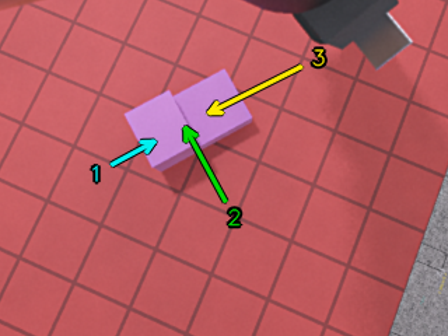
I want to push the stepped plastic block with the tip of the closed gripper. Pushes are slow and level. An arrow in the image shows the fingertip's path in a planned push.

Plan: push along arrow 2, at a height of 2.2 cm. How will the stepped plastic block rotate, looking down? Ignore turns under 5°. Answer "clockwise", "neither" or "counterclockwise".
neither
